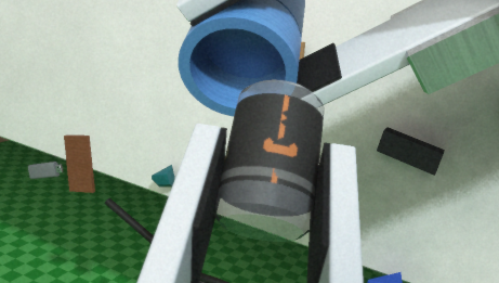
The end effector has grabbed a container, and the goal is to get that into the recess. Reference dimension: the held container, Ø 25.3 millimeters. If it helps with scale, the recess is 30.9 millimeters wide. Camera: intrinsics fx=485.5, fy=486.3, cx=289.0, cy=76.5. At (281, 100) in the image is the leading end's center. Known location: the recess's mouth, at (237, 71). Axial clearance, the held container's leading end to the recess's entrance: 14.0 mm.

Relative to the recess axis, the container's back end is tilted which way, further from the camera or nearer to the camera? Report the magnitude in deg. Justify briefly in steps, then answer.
If it were straight, the container would be seen about 38° from end-on
It's seen about 59° from end-on
Its back end leans 59 - 38 = 21° further from the camera, so its leading end points nearer to the camera
Final answer: 21° further
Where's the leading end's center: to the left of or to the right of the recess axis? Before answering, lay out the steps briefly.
Leading end at (281, 100), recess at (237, 71)
Gap along the axis ≈ 14.0 mm
Pushed straight in, it lands at (285, 73)
Its miss has a component of 47.7 px to the right
Scale that way ≈ 3.15 px/mm
Offset = 47.7 / 3.15 = 15.1 mm
Final answer: Right
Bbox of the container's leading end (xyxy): [246, 79, 317, 118]
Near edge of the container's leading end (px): (288, 81)
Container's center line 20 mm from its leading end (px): (271, 163)
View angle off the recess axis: 36°
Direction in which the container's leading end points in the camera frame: [0.13, -0.82, 0.55]
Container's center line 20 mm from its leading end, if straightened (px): (275, 147)
